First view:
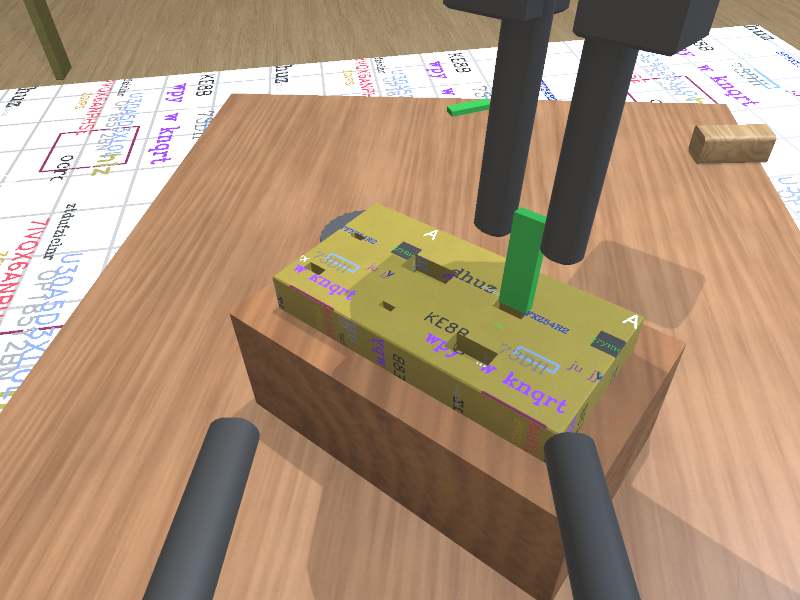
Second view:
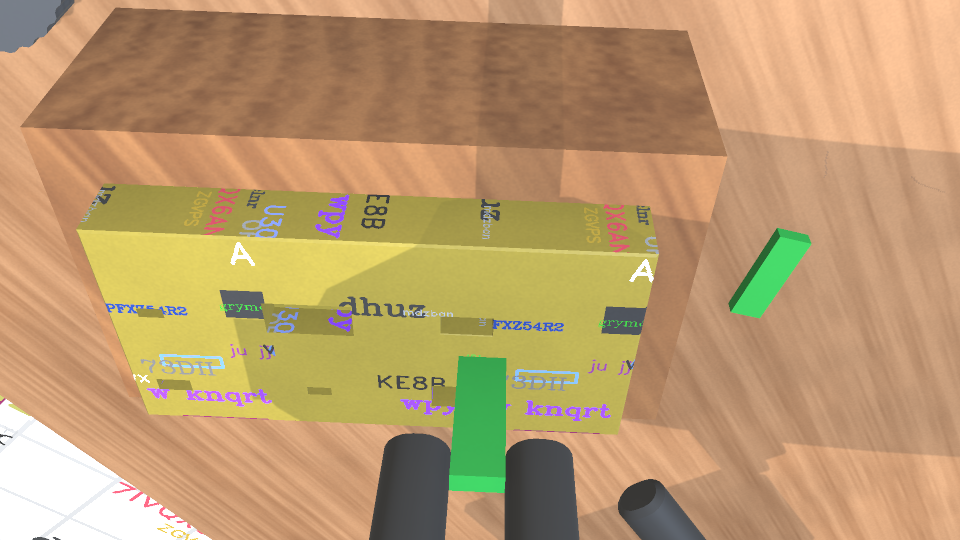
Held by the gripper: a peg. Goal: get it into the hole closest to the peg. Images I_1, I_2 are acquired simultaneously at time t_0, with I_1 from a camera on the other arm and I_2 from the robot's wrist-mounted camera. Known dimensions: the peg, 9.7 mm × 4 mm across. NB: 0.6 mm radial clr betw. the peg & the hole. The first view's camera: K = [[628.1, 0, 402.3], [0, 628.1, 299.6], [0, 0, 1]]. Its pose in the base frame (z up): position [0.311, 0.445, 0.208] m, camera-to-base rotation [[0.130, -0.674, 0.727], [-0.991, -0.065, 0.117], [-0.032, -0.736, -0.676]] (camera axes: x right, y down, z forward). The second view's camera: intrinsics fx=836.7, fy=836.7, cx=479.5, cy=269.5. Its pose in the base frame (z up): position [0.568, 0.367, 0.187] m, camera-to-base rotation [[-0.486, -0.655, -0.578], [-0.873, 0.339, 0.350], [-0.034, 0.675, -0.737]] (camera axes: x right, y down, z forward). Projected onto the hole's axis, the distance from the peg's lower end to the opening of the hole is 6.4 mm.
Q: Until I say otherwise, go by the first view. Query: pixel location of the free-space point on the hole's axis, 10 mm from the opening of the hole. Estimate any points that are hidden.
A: [513, 284]
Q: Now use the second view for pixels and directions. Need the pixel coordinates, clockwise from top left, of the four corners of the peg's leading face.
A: [458, 356], [506, 358], [505, 372], [458, 370]
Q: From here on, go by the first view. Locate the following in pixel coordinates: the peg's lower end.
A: [515, 304]
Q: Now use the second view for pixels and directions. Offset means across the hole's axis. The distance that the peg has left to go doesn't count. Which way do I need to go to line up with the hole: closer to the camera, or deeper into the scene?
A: Closer to the camera.
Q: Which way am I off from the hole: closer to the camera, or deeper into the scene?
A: Deeper into the scene.
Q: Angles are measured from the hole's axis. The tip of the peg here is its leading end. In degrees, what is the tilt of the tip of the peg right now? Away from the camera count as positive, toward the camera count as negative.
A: +8°
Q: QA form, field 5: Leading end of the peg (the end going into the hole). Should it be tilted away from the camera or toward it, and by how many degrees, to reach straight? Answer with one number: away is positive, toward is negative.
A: -8°
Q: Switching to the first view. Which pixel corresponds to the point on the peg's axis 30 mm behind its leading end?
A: [531, 219]
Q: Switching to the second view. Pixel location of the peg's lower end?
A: [482, 364]
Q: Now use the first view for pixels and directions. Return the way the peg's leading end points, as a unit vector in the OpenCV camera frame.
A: [-0.05, 0.80, 0.59]
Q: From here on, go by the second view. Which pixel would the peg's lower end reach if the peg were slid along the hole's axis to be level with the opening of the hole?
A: [483, 341]
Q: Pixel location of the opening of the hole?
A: [466, 326]
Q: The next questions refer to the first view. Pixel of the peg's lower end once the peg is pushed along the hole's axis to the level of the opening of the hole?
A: [513, 319]
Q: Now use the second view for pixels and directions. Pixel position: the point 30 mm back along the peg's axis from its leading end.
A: [477, 477]
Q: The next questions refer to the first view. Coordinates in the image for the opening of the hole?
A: [510, 307]
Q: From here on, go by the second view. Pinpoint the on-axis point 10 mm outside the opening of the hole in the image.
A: [464, 363]
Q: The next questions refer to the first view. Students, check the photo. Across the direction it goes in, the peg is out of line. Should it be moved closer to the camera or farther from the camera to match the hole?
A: Farther
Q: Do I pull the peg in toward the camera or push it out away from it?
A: Push it out away from the camera, 5.4 mm.
